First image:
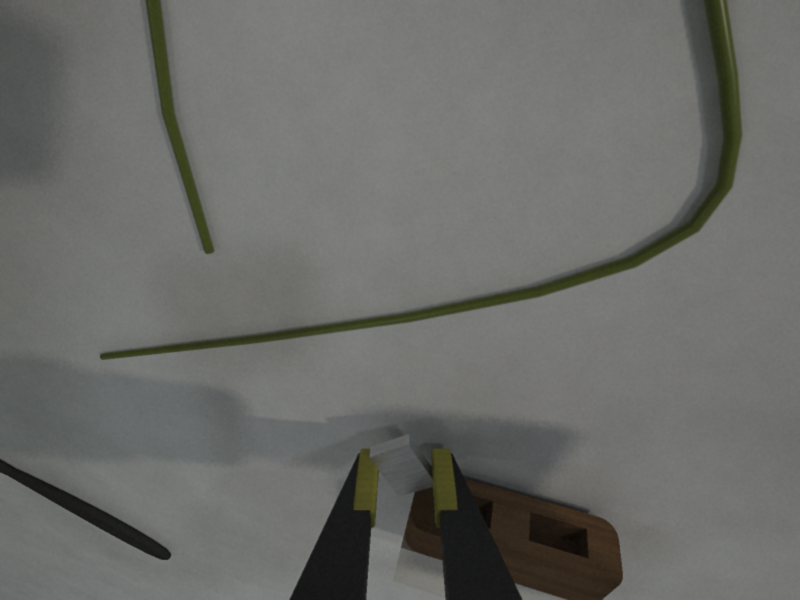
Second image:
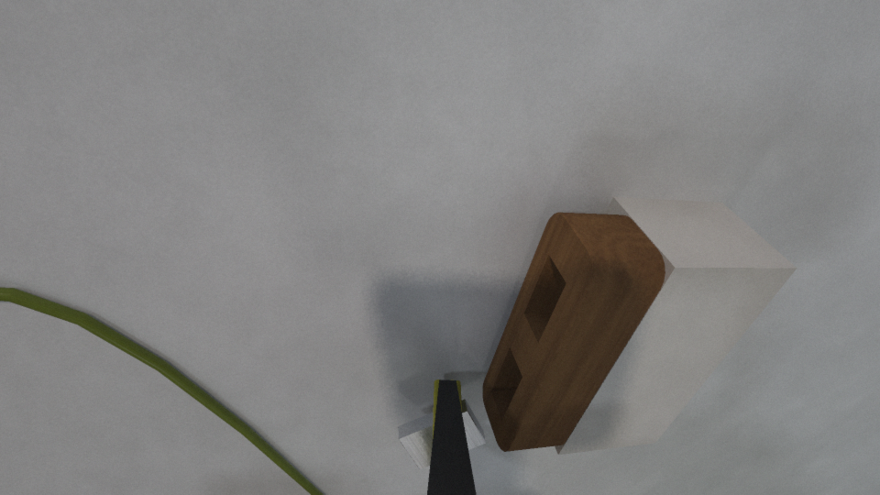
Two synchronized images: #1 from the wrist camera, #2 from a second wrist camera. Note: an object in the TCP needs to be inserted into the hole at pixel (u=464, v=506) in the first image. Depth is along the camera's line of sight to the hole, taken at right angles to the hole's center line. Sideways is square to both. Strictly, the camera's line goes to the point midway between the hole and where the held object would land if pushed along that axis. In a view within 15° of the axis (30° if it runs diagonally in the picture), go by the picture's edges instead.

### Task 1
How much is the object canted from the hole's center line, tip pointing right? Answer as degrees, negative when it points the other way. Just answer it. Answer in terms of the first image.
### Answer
34

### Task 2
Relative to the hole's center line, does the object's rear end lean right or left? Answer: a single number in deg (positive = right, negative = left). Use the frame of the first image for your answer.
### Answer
-34

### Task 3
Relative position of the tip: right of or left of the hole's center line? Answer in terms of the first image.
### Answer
Left

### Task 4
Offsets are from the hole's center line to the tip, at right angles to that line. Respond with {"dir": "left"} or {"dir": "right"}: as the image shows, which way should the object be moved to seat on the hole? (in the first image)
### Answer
{"dir": "right"}

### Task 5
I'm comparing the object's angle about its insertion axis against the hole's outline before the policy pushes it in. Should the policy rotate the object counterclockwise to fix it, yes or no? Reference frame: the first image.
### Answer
No.

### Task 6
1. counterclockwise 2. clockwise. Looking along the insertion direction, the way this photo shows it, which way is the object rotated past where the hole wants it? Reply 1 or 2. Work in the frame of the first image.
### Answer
1

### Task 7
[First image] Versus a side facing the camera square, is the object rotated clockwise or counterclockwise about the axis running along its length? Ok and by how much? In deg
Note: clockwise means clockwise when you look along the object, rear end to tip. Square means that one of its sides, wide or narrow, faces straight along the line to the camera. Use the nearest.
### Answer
Clockwise, 30°
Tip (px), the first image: (418, 485)
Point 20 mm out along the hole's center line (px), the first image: (475, 479)
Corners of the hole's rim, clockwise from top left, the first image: (439, 485), (493, 501), (490, 529), (434, 512)
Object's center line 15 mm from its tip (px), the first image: (399, 460)
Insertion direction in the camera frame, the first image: [-0.10, 0.75, 0.65]
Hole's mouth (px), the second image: (505, 384)
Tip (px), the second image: (476, 421)
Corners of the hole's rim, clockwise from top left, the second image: (509, 347), (522, 376), (501, 421), (491, 391)
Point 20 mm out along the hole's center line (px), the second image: (440, 389)
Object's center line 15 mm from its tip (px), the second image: (432, 438)
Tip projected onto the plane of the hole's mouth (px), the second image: (489, 419)
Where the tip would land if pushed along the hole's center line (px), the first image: (416, 491)

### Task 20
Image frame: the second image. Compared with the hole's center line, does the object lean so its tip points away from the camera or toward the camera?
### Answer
Toward

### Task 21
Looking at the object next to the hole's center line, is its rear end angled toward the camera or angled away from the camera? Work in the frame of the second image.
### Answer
Away
